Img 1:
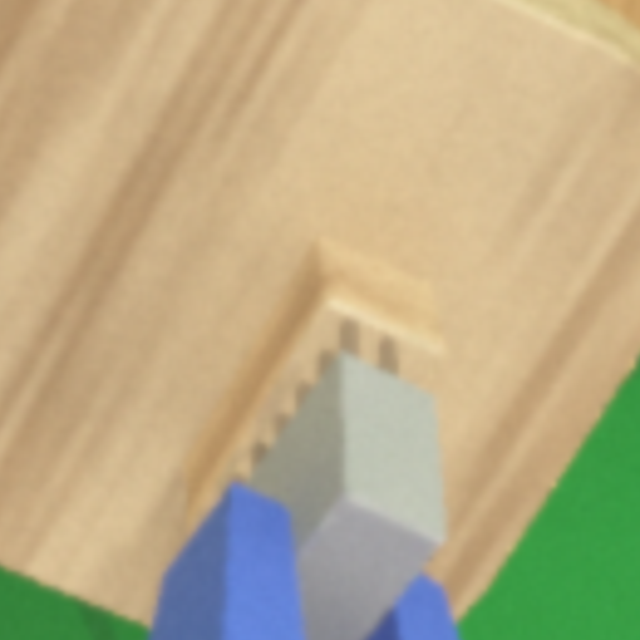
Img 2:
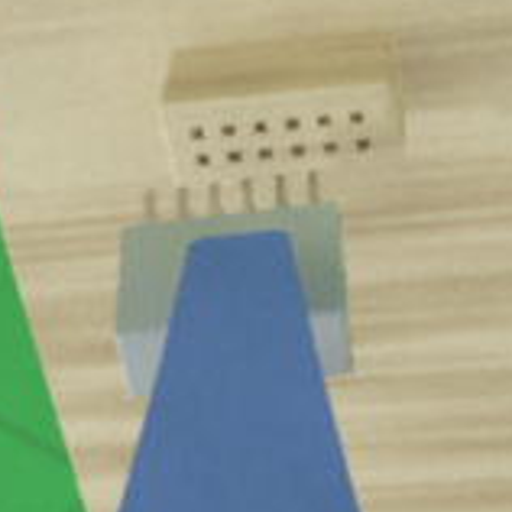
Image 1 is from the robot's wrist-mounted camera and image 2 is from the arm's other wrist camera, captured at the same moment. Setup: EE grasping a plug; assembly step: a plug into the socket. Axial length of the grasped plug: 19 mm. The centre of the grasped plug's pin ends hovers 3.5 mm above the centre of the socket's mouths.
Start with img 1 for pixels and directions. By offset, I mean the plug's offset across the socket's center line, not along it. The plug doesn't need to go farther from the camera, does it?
Yes, it does.

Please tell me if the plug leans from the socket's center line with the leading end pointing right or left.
Right

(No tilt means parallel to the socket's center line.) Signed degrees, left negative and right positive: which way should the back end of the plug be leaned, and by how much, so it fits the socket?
+4°

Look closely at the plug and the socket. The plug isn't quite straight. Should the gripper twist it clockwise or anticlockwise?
anticlockwise

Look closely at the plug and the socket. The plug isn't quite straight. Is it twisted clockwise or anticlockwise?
clockwise

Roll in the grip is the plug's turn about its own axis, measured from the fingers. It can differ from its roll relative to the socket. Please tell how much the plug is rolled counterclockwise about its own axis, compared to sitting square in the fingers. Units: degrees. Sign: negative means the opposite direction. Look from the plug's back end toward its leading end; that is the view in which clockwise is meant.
1

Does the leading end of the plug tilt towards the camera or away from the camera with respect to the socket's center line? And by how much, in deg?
Towards, 5°
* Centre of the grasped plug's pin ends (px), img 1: [311, 411]
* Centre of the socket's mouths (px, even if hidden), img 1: [315, 447]
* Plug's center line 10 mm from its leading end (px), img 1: [313, 516]
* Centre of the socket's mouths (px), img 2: [279, 140]
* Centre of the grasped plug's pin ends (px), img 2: [233, 197]
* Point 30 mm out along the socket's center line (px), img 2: [242, 397]
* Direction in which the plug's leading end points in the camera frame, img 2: [0.02, -0.53, 0.85]
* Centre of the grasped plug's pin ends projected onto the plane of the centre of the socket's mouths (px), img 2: [238, 171]
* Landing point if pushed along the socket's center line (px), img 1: [307, 381]
